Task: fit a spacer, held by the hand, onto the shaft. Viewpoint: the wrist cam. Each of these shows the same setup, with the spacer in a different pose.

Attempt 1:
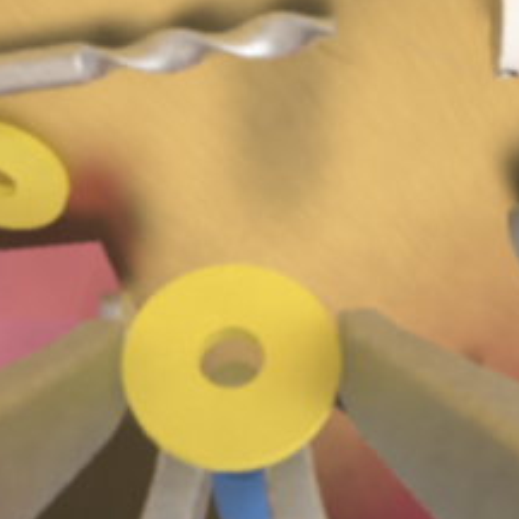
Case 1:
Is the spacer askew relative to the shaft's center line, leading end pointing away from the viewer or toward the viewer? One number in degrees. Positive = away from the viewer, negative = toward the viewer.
0.0

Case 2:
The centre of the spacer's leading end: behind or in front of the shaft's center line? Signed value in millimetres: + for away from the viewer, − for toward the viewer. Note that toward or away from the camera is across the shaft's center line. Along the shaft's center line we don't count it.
0.0

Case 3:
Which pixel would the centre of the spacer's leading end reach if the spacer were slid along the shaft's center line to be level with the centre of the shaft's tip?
(234, 387)

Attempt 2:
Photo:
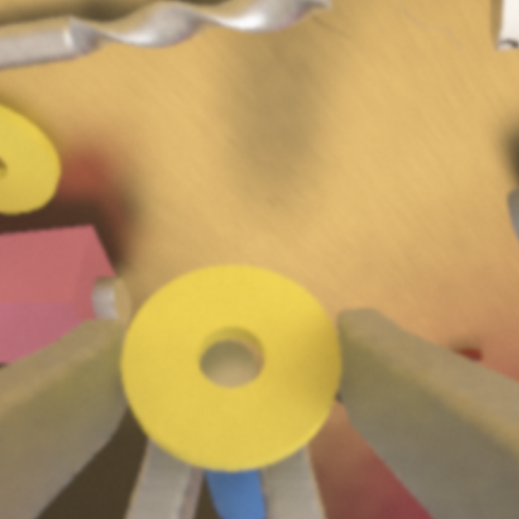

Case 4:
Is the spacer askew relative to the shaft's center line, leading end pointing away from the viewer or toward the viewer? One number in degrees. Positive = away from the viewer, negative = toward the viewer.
-0.7

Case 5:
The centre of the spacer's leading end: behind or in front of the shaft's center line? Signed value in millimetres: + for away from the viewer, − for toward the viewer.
-1.8

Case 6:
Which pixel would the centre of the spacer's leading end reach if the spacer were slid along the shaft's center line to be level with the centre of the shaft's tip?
(232, 375)

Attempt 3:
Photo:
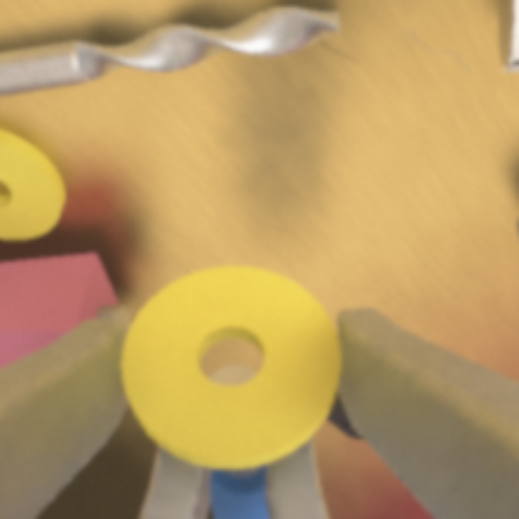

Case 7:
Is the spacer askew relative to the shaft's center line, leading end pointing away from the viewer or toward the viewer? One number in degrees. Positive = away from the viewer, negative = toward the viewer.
0.0

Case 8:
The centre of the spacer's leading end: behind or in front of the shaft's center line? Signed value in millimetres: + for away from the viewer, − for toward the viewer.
3.8

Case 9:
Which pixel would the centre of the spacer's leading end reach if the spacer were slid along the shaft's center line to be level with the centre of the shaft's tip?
(232, 372)

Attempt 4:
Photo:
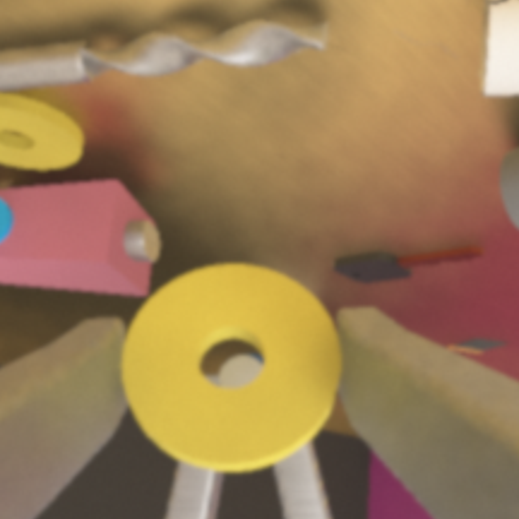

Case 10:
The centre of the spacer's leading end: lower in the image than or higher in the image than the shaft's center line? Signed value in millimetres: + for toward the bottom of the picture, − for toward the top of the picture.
0.4

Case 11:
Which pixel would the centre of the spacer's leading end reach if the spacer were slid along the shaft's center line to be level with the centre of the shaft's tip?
(249, 381)

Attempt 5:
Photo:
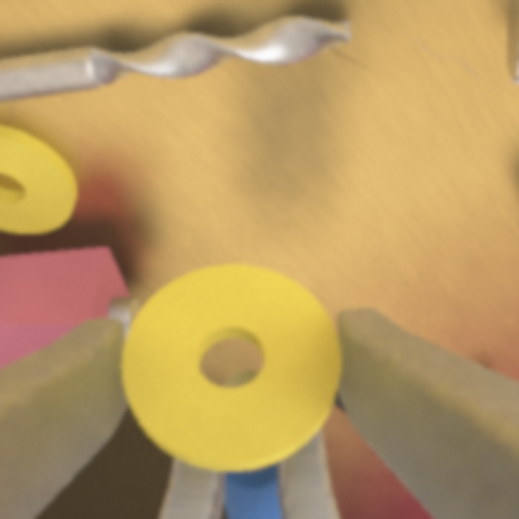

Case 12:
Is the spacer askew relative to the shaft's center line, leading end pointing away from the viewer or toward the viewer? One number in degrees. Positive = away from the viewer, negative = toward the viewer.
0.0

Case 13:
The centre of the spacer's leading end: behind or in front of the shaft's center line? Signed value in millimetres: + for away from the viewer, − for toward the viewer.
2.6

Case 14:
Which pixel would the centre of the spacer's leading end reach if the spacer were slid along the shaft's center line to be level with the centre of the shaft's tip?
(234, 385)

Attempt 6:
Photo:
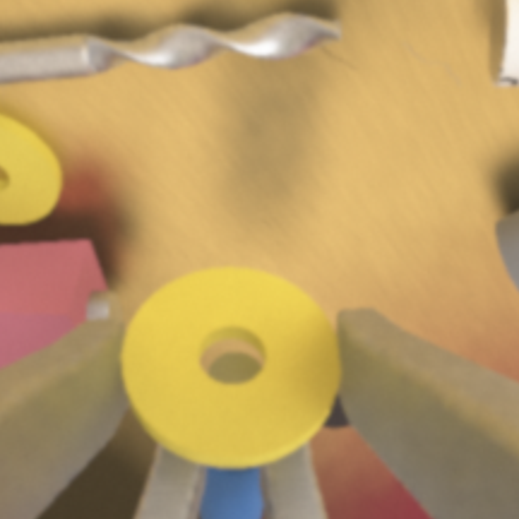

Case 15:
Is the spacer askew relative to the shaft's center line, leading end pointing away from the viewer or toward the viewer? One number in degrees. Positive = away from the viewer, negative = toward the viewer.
-2.5

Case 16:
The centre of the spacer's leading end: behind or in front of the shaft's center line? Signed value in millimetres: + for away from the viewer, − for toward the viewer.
-1.9

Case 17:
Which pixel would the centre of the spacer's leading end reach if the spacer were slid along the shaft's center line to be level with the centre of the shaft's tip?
(230, 386)

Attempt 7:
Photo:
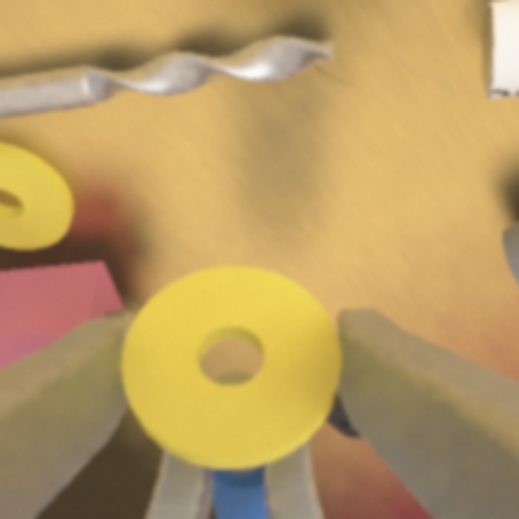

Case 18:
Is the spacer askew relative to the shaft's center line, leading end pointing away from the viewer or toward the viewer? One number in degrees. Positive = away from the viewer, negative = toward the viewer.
-0.3

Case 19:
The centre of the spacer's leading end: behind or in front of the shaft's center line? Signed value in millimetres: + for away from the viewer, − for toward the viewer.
0.1

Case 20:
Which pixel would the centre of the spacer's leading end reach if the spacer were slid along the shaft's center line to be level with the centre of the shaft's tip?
(235, 396)

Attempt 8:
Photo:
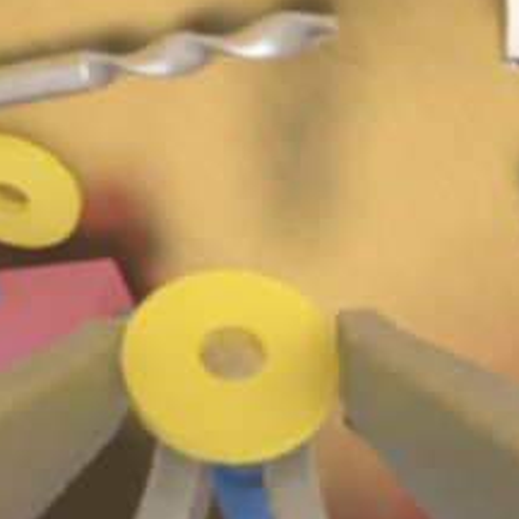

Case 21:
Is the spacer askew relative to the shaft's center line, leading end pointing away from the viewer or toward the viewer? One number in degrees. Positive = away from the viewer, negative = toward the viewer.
-3.0

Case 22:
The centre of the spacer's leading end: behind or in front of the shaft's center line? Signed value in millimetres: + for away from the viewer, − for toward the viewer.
2.1

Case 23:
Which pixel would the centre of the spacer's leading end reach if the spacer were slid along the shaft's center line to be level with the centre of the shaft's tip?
(232, 376)
